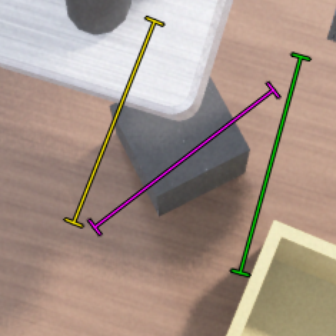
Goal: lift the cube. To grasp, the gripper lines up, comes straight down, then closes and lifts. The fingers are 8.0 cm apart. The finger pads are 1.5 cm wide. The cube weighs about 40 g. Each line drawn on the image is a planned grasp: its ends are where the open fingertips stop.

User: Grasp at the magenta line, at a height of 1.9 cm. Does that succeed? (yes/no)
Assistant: yes
